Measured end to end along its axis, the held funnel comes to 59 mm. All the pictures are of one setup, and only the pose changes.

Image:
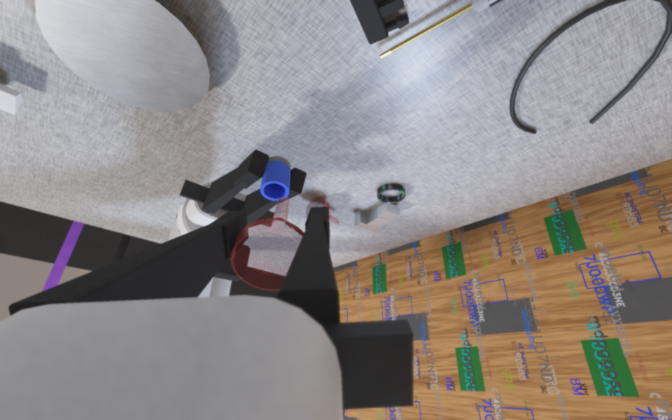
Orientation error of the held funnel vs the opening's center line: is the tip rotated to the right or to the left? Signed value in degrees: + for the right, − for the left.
3.9
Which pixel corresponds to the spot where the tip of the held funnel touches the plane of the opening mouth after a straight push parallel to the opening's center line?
(284, 191)

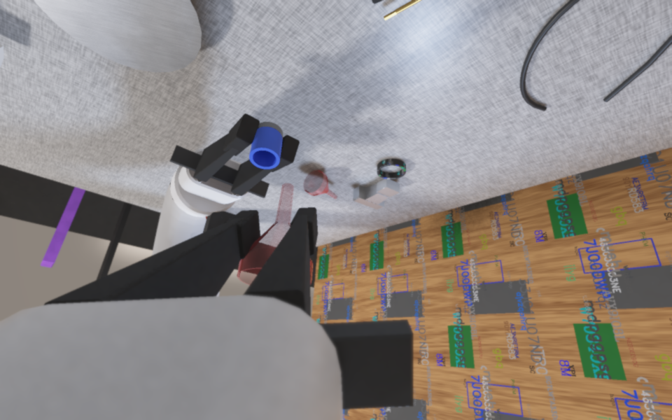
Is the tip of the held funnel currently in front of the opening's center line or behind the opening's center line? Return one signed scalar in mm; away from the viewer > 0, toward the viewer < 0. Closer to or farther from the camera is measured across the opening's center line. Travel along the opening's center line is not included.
4
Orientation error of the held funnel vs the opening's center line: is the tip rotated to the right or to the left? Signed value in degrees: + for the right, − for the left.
1.3
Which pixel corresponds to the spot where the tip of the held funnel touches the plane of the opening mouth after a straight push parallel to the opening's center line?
(290, 167)

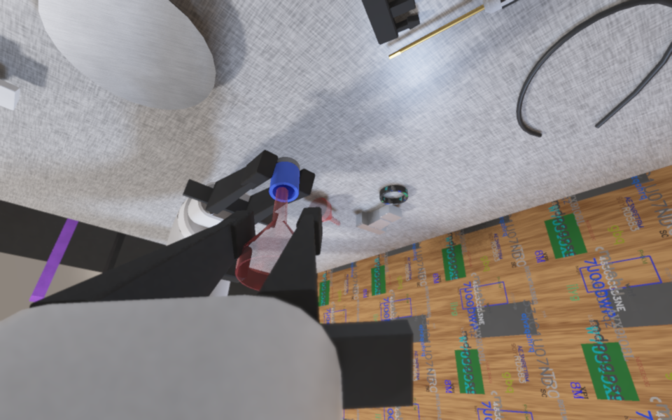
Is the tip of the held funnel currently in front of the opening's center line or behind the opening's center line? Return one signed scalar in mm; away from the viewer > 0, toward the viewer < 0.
-5
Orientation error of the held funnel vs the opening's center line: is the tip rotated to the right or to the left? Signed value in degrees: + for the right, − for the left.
0.0
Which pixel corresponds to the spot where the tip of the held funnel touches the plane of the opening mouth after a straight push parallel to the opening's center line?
(282, 187)

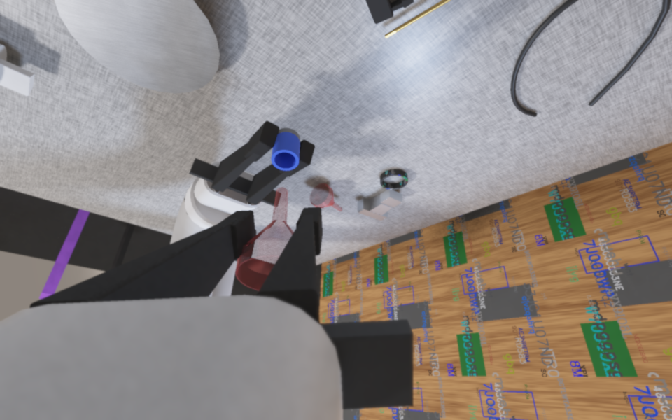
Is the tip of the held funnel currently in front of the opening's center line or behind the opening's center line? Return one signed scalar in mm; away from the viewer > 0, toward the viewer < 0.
0
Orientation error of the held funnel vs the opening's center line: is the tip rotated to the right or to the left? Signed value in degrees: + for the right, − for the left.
0.0
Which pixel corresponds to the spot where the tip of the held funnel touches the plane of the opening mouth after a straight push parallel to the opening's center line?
(285, 160)

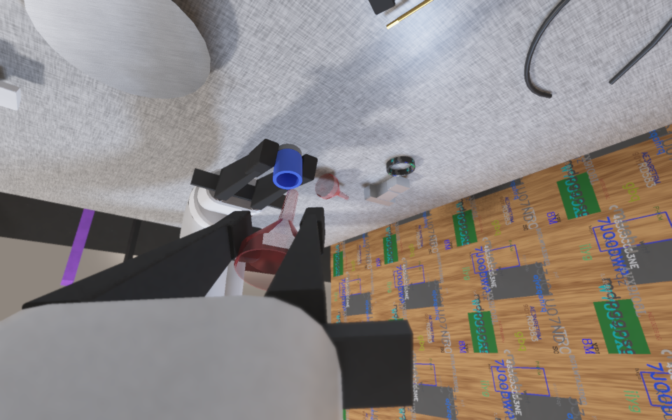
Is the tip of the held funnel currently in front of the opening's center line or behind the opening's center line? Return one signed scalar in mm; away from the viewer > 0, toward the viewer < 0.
-1
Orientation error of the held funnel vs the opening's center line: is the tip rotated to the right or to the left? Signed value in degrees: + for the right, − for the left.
9.8
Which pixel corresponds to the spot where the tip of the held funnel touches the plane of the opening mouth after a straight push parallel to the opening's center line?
(293, 179)

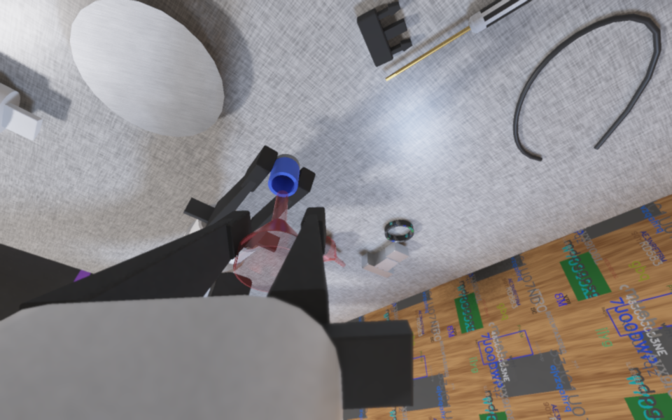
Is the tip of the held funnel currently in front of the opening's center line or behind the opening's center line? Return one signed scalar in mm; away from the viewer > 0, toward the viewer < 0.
5
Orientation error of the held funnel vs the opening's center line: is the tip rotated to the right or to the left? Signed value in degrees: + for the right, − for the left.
-1.7
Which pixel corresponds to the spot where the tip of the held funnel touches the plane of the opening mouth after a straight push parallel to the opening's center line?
(283, 191)
